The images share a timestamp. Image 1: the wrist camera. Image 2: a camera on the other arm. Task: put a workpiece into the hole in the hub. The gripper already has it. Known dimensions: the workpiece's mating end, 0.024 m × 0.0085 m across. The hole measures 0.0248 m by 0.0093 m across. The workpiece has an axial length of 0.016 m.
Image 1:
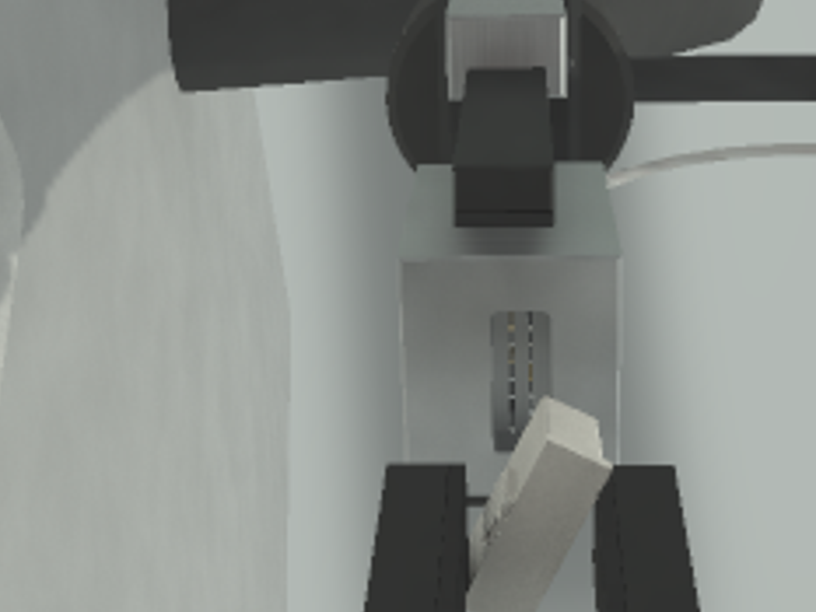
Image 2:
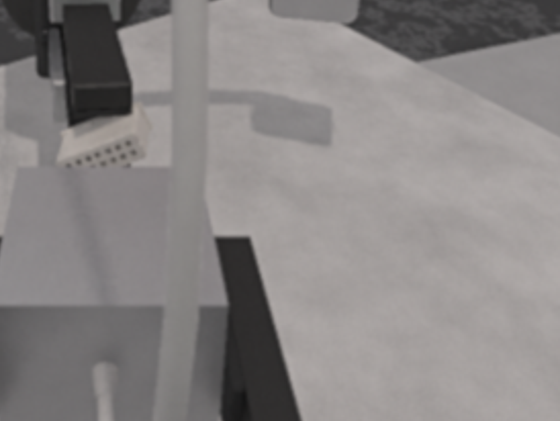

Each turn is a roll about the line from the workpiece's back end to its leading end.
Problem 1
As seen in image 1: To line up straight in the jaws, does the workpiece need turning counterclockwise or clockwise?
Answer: counterclockwise
